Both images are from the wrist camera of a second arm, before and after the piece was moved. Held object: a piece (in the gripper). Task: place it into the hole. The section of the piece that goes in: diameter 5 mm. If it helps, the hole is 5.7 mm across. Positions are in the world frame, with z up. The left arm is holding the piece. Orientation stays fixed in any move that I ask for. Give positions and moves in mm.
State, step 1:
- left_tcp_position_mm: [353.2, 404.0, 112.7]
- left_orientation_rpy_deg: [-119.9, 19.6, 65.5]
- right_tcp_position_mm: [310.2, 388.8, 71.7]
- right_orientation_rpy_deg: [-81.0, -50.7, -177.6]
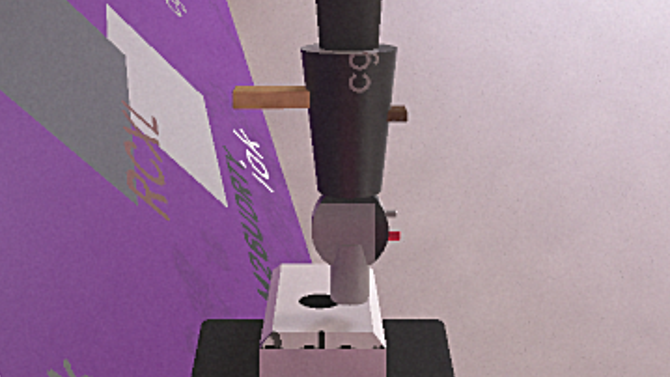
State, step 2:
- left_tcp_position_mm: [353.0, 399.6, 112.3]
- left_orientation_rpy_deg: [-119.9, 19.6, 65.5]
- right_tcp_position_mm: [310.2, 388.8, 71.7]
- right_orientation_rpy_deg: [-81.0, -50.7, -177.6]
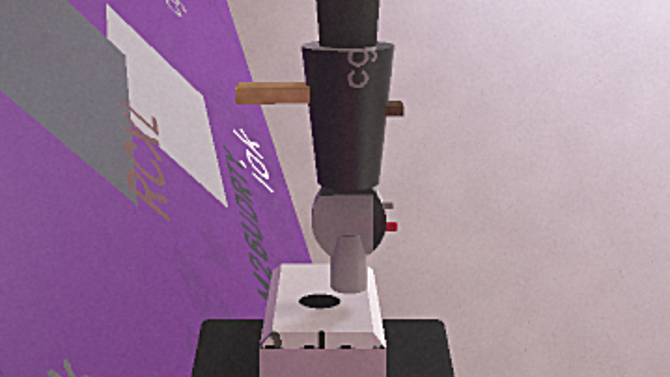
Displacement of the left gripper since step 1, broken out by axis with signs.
[-0.2, -4.4, -0.4]

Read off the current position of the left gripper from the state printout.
[353.0, 399.6, 112.3]
